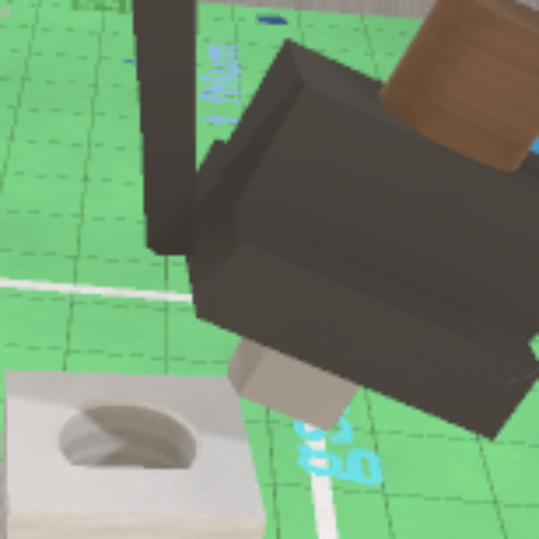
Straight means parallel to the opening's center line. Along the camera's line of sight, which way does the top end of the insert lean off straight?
Away from the camera
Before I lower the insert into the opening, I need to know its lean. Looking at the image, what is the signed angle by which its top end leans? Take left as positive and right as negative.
-21°
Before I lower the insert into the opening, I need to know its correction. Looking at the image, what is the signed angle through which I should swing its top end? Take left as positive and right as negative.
21°
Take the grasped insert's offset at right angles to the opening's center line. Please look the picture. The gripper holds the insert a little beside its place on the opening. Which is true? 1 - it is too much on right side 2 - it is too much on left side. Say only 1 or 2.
1
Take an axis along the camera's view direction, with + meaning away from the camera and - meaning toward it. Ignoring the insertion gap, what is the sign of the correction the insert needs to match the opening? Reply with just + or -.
-
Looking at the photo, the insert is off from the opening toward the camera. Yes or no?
No
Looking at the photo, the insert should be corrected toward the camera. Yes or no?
Yes
